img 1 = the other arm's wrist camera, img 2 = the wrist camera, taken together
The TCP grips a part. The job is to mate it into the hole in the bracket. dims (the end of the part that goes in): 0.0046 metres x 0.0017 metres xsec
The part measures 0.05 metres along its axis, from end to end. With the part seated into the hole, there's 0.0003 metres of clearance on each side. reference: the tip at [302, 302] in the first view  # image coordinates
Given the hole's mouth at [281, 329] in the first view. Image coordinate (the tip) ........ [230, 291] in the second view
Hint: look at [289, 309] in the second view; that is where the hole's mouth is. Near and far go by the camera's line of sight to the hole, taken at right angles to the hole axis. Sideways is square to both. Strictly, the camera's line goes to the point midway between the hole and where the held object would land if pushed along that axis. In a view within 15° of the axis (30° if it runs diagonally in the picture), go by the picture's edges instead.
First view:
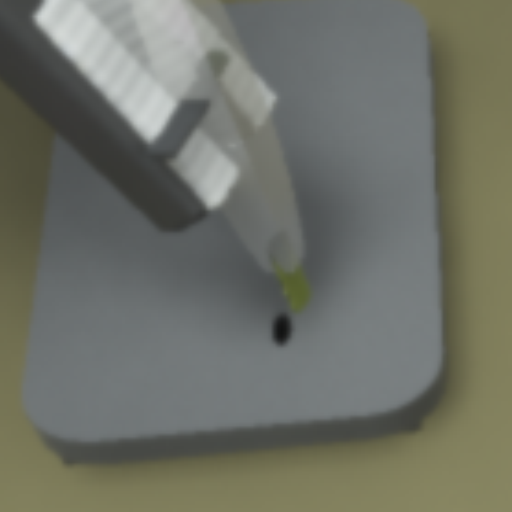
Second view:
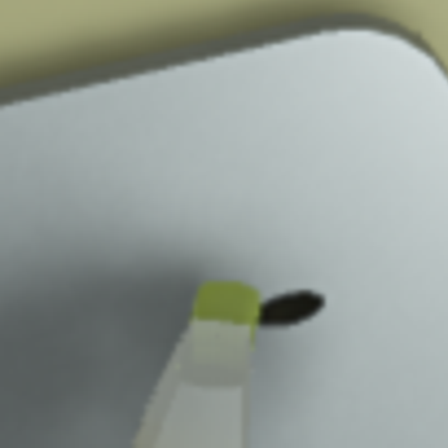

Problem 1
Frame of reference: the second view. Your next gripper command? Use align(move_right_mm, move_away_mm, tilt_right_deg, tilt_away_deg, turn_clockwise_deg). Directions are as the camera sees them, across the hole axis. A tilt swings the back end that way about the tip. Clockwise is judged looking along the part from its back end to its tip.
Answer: align(4.2, 1.8, 7, -9, -18)
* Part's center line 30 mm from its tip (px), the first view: [209, 84]
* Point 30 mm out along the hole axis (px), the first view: [220, 132]
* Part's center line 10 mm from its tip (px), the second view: [208, 387]
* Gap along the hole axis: 0.4 mm
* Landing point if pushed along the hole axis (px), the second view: [230, 288]
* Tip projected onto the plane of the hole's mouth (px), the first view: [303, 304]
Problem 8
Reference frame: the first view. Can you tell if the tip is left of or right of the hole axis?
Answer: Right
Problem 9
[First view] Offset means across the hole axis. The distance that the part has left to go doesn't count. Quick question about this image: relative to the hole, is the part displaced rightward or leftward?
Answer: It's displaced rightward.
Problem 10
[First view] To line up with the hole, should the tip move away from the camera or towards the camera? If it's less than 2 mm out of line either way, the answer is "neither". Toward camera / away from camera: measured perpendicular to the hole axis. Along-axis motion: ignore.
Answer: Towards
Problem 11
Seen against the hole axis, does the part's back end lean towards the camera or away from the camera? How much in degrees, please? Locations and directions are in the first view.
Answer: Away, 10°
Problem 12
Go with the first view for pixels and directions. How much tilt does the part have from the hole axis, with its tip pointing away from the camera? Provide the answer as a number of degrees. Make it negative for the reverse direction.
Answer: -10
